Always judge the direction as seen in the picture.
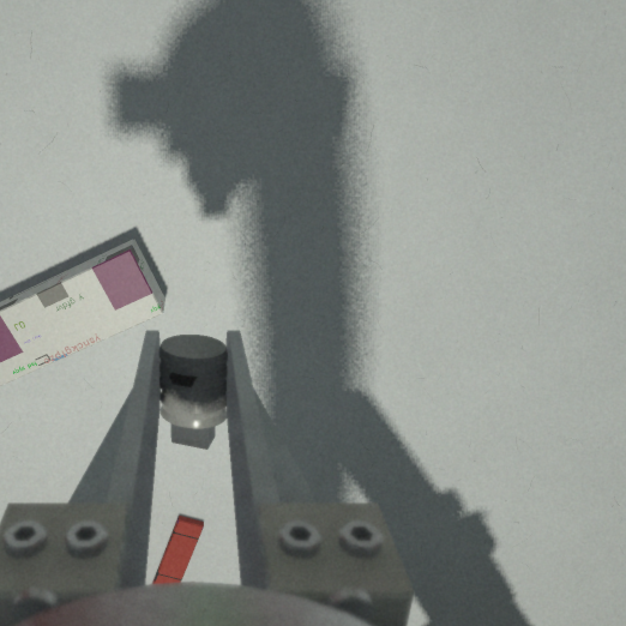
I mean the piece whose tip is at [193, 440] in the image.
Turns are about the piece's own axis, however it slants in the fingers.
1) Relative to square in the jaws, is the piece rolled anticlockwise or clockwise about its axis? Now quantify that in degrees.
Clockwise, 19°
